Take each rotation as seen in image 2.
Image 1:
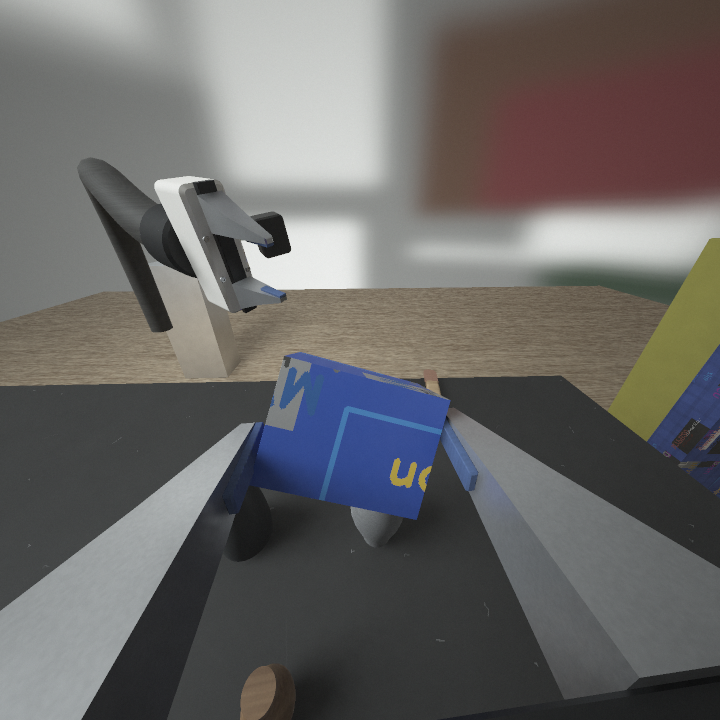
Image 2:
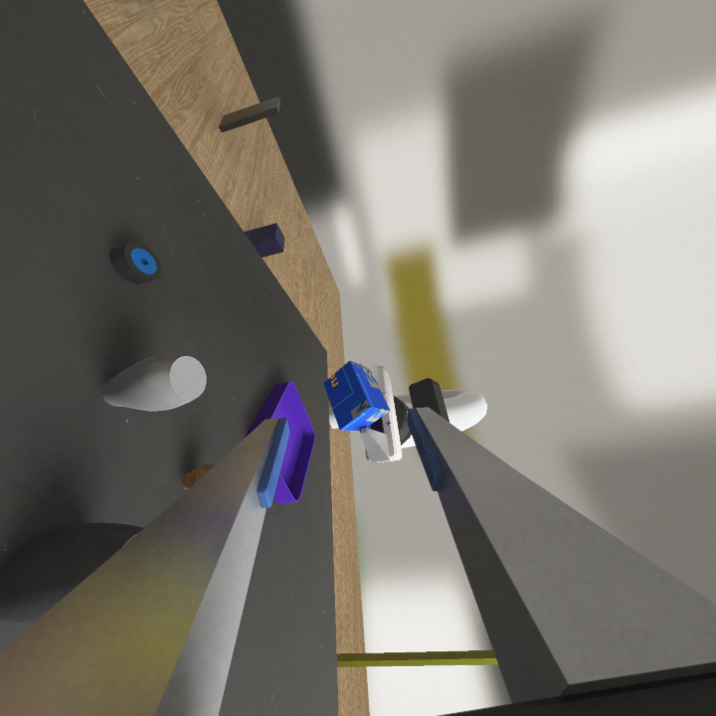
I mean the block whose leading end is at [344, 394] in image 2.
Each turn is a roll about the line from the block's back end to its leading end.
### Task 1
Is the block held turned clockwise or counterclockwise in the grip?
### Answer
counterclockwise
